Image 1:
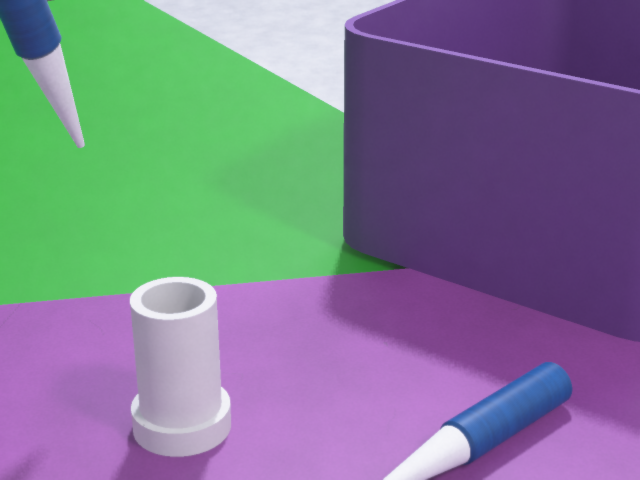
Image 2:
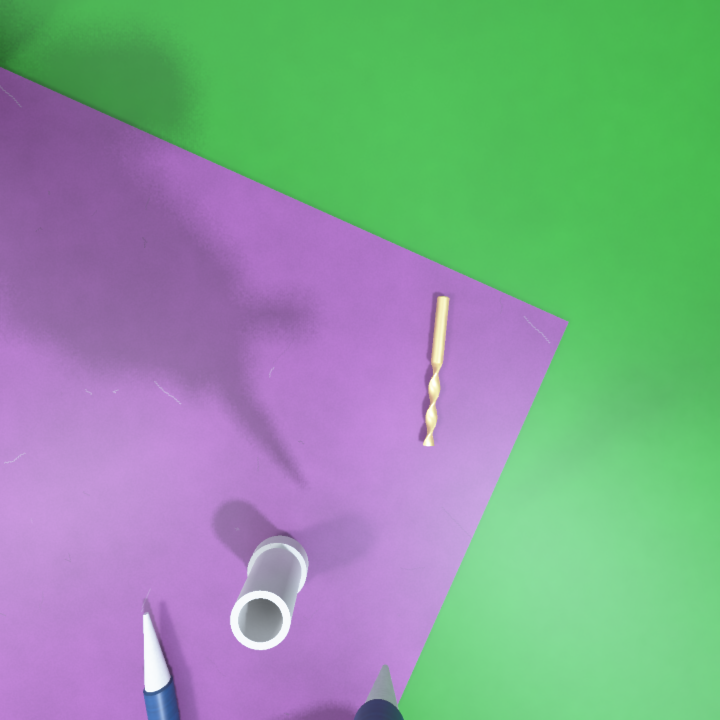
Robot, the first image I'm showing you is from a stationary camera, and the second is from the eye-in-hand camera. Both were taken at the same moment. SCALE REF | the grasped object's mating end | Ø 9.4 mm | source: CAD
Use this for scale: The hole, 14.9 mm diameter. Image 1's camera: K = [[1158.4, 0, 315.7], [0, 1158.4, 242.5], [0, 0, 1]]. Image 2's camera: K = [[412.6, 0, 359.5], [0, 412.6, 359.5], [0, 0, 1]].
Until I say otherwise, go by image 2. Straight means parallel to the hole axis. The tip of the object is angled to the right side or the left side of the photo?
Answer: It is angled to the right side.

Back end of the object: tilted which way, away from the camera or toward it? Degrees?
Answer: Toward the camera, 17°

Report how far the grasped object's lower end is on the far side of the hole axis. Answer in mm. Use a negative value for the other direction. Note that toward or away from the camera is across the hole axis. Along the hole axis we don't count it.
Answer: -7.9
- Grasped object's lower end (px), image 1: (81, 145)
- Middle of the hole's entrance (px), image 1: (173, 297)
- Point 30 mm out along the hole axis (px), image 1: (165, 177)
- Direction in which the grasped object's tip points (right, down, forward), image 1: [0.19, 0.72, 0.66]
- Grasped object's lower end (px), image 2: (385, 668)
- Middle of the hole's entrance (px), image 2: (260, 620)
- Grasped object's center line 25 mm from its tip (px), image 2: (380, 718)
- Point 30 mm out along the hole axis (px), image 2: (234, 696)
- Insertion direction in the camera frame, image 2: [-0.02, -0.02, 1.00]
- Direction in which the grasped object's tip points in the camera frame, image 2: [0.10, 0.29, 0.95]
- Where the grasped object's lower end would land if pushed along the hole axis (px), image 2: (379, 610)
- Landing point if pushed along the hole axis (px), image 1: (90, 237)
